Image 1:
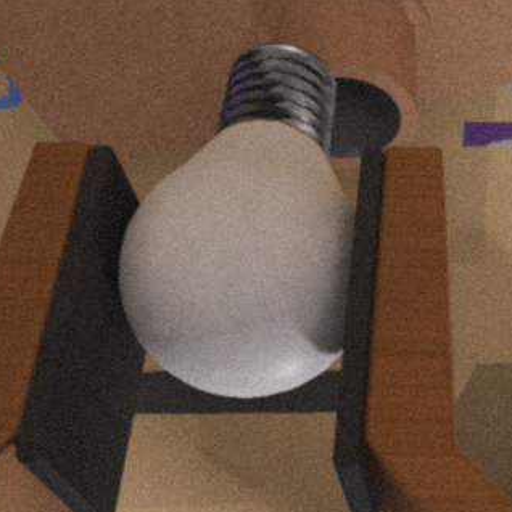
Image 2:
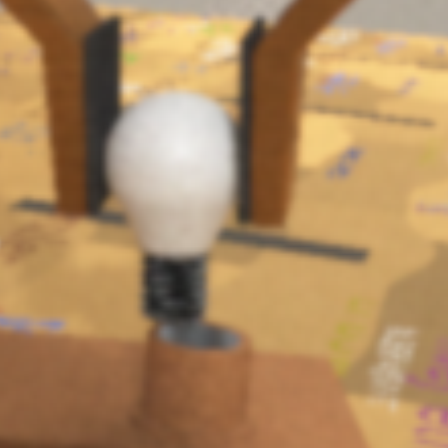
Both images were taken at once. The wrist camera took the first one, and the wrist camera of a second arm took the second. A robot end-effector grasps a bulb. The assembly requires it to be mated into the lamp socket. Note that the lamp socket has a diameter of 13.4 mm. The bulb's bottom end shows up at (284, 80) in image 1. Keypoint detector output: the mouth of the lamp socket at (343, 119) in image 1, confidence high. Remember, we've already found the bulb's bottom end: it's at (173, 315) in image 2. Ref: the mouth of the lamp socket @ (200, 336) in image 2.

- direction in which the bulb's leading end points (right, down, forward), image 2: [0.00, 0.99, 0.15]
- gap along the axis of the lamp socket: 0.05 cm
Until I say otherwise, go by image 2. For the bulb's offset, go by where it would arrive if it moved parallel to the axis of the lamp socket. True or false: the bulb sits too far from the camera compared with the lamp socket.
True
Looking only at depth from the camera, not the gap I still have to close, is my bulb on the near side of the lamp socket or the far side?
It's on the far side.
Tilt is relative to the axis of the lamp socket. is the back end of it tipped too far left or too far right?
left
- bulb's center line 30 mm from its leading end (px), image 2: (176, 139)
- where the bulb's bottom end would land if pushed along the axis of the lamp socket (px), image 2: (173, 318)
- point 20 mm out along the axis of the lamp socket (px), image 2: (211, 216)
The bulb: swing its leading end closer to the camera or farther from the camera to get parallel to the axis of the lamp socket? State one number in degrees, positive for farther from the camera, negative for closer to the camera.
0.7
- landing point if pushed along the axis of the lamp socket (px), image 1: (284, 76)
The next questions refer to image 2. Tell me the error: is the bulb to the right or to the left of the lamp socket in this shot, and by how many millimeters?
To the left, 4.6 millimeters
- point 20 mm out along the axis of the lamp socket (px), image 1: (338, 257)
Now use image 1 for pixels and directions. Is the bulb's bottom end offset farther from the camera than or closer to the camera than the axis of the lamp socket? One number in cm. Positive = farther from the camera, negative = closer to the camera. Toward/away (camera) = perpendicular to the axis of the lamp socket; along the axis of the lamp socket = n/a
-0.60
